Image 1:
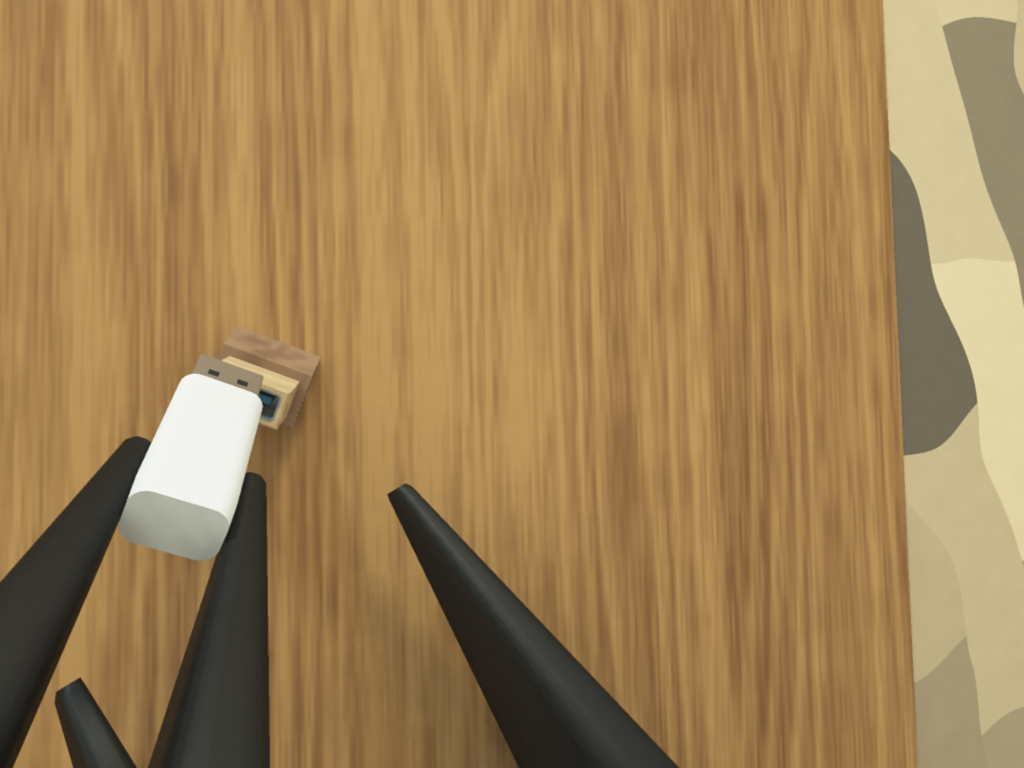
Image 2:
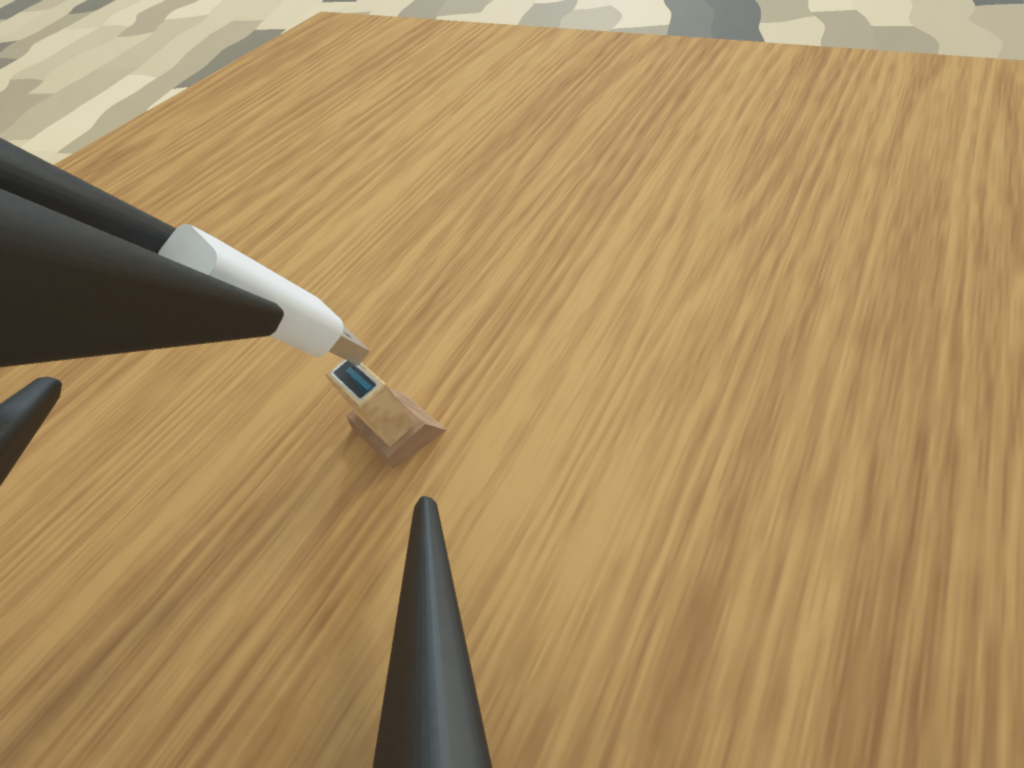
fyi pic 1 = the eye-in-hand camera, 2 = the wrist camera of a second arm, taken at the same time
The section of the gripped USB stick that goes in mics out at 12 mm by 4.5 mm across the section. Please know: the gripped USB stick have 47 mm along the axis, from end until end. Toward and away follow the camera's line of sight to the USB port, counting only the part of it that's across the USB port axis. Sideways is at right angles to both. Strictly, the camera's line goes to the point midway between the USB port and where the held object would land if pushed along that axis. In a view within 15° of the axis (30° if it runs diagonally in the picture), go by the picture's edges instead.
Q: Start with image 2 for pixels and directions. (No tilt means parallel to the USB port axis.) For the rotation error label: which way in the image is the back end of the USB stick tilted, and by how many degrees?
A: Left, 18°
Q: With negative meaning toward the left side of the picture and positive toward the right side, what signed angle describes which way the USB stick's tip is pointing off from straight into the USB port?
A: +18°
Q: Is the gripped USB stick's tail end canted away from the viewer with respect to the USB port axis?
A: no
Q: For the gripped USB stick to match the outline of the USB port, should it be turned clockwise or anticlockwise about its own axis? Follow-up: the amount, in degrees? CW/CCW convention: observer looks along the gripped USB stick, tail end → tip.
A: 2° anticlockwise
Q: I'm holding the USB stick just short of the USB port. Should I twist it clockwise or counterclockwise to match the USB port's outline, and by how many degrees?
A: Counterclockwise, 2 degrees.
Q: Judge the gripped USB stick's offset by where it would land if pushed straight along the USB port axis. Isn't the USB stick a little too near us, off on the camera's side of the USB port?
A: No
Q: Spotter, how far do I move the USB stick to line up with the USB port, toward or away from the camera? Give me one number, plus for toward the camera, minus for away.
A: +4.2 mm
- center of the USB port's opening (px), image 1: [245, 397]
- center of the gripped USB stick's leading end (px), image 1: [229, 374]
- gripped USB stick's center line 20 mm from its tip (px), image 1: [209, 427]
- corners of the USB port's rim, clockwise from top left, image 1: [218, 374], [280, 397], [271, 420], [209, 398]
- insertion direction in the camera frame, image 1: [-0.15, -0.12, 0.98]
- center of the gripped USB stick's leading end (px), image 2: [349, 344]
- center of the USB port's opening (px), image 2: [354, 378]
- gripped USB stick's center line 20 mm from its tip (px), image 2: [292, 314]
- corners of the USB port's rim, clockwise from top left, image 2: [332, 372], [348, 359], [377, 384], [360, 399]
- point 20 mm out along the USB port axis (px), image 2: [313, 324]
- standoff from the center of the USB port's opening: 5.7 mm
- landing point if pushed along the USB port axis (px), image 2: [360, 359]
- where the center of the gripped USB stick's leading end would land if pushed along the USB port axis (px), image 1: [234, 370]
